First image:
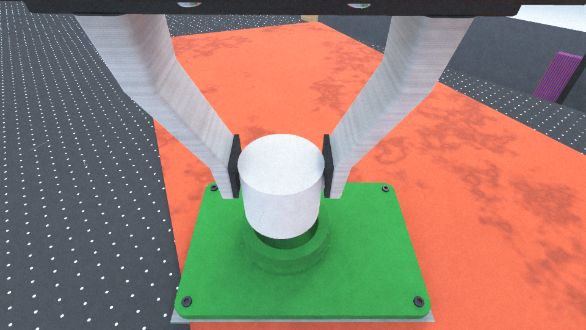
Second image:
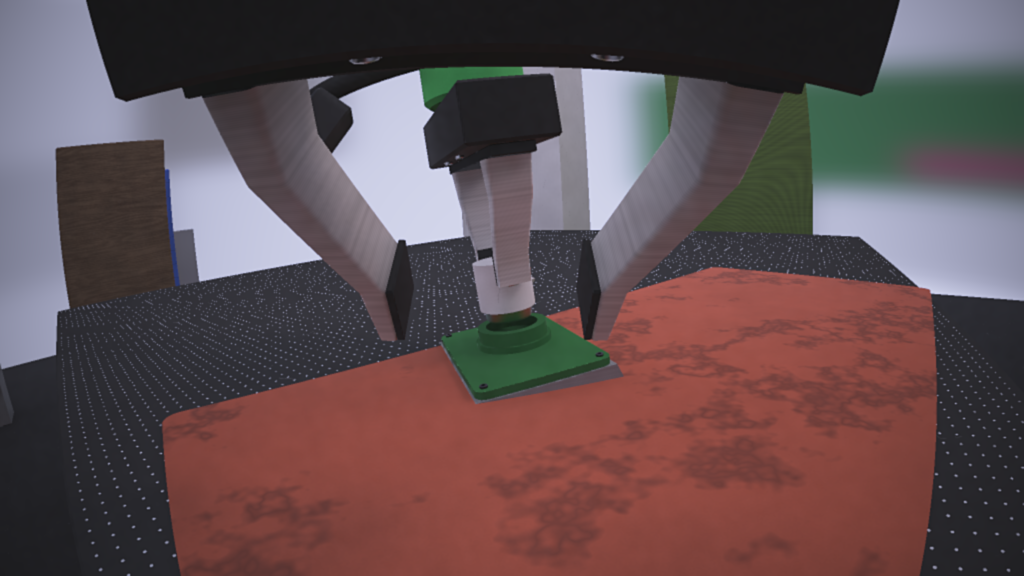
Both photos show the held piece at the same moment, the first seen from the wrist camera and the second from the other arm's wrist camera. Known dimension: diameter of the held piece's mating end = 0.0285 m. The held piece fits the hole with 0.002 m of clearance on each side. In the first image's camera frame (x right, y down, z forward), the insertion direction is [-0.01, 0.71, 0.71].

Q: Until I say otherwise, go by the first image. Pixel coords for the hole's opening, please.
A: (285, 219)

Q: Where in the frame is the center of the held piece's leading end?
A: (282, 215)

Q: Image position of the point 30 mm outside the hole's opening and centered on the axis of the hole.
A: (285, 178)

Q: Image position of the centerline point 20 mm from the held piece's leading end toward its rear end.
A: (281, 188)

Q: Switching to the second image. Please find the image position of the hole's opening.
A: (511, 322)

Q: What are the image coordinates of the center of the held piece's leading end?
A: (509, 316)

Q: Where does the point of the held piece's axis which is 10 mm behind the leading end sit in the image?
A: (507, 301)

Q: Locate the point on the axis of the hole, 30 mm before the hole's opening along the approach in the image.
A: (503, 275)

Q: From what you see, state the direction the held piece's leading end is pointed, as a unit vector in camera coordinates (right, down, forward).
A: [0.15, 0.97, 0.21]

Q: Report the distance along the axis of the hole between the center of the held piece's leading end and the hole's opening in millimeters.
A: 3.8 mm

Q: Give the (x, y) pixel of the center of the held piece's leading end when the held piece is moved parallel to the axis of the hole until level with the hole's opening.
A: (510, 322)

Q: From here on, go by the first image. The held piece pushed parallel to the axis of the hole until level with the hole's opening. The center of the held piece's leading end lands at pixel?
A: (282, 219)

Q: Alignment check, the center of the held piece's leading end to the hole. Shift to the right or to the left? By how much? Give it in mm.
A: 1.5 mm right

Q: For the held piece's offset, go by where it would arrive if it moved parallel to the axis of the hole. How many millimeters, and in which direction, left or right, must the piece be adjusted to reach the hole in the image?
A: 1.5 mm, right
